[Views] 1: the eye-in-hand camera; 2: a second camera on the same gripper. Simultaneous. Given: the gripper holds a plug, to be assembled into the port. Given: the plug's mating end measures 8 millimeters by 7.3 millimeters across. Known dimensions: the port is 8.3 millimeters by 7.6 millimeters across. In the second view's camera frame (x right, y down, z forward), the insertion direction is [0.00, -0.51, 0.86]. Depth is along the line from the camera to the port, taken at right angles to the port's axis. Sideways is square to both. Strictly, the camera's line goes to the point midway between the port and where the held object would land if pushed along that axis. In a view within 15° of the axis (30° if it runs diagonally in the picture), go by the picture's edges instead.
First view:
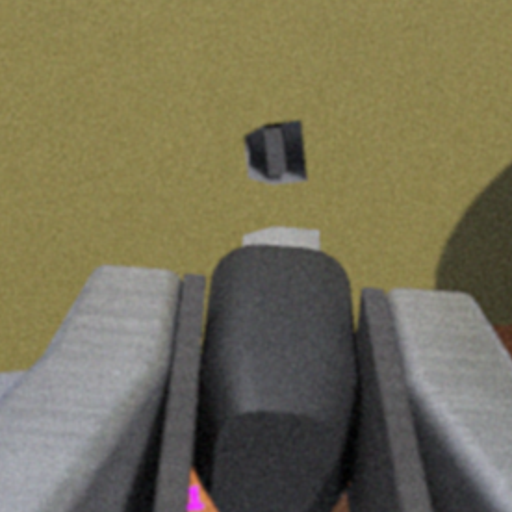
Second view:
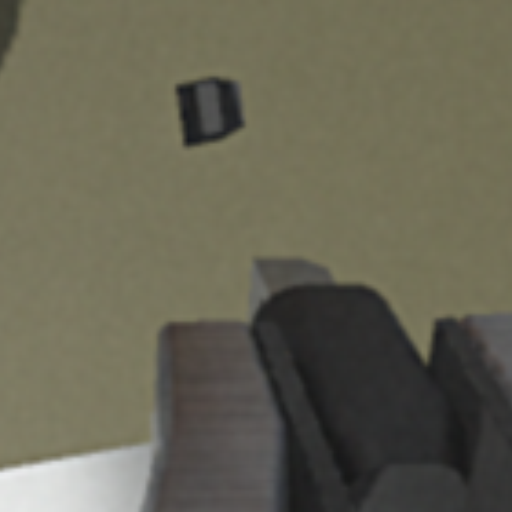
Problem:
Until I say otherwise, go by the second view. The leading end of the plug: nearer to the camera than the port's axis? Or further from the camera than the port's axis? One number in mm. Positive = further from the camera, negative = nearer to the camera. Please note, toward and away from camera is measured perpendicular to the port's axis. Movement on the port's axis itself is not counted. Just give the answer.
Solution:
2.4
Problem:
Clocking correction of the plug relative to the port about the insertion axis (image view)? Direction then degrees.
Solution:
CCW 11 deg
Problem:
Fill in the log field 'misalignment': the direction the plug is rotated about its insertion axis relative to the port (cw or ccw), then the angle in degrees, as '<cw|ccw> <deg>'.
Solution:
cw 11
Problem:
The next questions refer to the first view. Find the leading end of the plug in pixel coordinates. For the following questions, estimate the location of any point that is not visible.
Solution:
x=278, y=263
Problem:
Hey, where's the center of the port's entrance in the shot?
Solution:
x=275, y=153
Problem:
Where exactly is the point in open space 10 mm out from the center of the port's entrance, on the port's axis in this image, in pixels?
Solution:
x=276, y=179
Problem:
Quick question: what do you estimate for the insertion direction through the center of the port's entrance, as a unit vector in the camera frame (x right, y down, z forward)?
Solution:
[0.05, -0.34, 0.94]
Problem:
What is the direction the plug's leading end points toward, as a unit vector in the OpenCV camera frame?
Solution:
[0.07, -0.35, 0.93]
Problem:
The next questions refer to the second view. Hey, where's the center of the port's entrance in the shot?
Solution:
x=211, y=110
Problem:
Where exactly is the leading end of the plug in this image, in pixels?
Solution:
x=286, y=293
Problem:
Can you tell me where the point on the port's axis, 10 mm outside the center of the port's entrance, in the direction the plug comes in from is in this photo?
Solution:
x=225, y=141
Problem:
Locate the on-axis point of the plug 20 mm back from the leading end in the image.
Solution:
x=338, y=397
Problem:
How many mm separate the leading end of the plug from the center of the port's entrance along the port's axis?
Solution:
42.9 mm
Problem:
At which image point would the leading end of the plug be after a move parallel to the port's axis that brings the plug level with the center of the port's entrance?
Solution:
x=213, y=129
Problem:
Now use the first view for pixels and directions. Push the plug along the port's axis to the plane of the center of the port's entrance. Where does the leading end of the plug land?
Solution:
x=273, y=135
